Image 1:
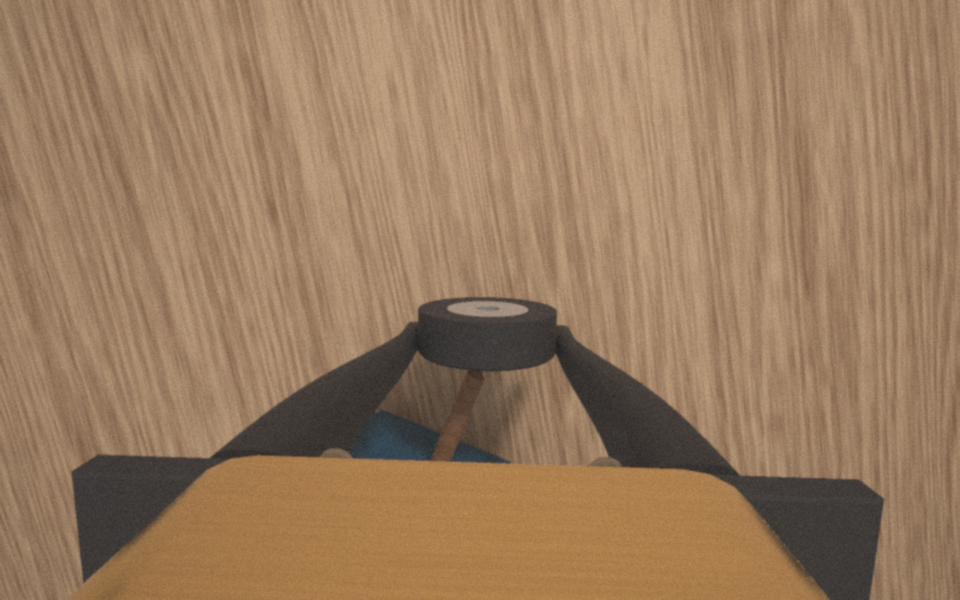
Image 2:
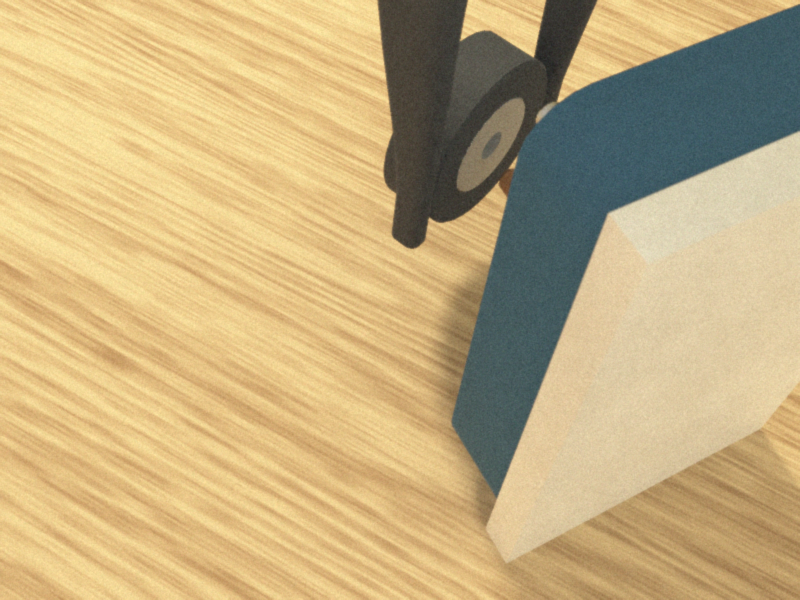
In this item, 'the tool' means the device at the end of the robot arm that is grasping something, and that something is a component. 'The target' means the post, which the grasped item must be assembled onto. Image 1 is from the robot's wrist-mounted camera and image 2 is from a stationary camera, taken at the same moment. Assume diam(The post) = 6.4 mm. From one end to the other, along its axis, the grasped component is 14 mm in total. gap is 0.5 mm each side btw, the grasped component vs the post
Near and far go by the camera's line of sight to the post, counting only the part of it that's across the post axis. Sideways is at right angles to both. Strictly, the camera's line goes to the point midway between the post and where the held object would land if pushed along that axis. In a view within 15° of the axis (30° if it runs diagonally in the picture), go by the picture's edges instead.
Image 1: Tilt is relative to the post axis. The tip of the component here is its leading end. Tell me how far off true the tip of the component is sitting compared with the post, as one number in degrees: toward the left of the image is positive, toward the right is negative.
-21°
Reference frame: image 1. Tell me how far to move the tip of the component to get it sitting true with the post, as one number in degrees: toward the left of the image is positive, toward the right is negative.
21°
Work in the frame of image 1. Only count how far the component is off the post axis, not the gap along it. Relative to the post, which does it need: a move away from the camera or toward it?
away
